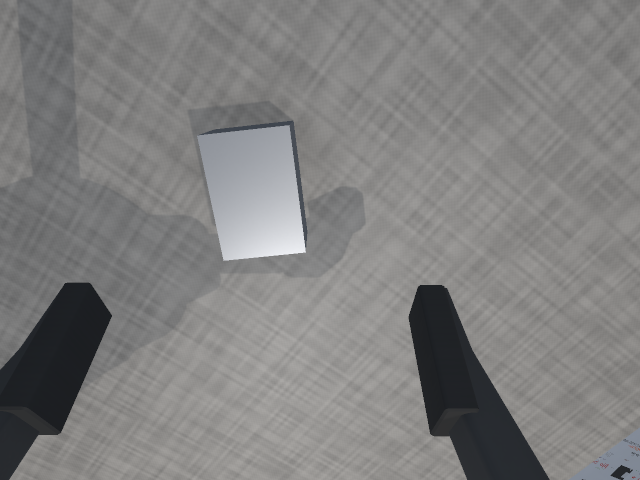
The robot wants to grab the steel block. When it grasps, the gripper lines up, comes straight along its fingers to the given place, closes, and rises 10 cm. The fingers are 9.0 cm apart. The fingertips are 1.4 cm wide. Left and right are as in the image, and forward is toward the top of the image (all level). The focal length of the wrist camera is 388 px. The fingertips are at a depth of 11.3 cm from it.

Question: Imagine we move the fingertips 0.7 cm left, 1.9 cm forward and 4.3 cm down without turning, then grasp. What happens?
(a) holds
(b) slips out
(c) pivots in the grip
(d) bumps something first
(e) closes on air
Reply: a
